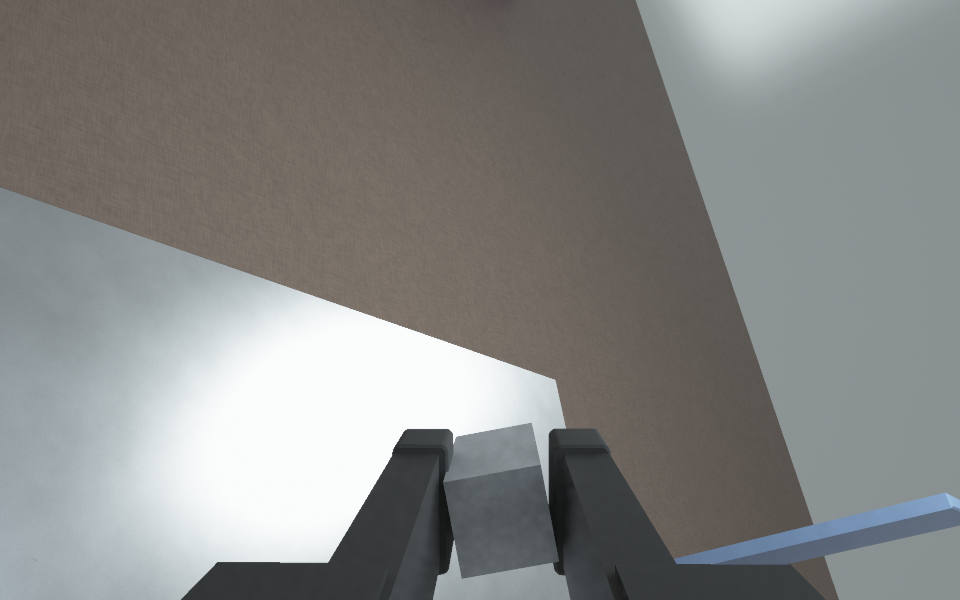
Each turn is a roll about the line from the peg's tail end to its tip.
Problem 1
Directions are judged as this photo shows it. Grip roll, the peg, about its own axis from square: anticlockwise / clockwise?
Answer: anticlockwise

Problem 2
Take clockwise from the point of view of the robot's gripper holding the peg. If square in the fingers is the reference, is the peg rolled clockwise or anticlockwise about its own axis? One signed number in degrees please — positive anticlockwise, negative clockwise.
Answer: 10.5

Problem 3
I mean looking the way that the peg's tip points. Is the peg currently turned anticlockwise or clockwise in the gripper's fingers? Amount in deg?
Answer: anticlockwise, 10.5°

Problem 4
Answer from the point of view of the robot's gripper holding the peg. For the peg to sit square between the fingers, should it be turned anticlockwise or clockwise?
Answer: clockwise
